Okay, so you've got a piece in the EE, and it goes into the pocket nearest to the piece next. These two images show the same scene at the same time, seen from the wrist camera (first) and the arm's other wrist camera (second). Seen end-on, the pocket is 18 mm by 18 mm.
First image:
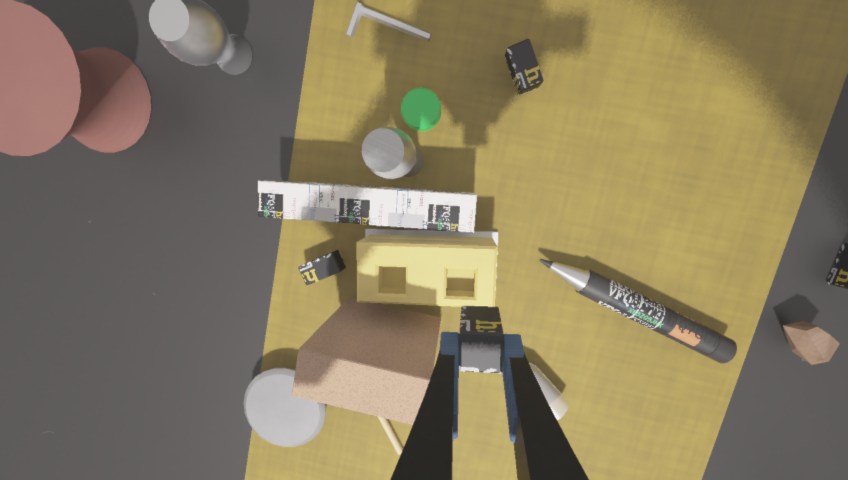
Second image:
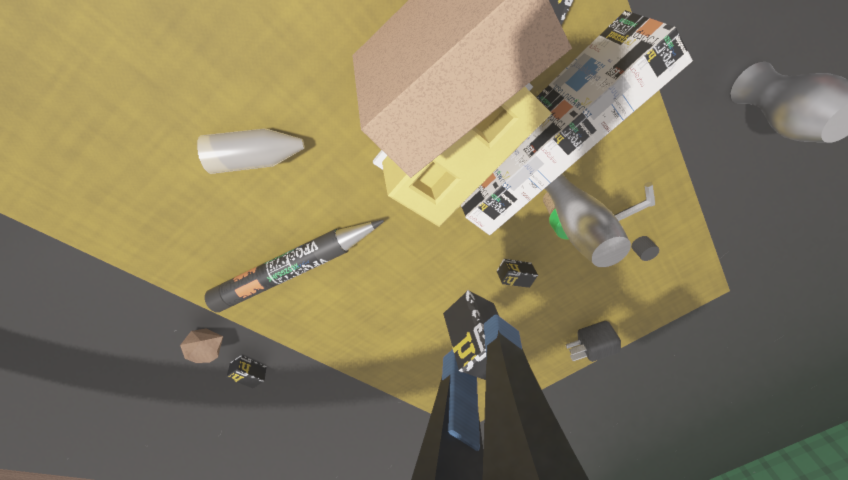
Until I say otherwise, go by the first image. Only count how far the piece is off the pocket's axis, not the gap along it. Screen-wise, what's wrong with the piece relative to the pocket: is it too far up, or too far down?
It's too far up on the screen.

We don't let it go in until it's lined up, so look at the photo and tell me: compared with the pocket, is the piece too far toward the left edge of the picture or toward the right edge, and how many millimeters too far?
Toward the right edge, 8 mm
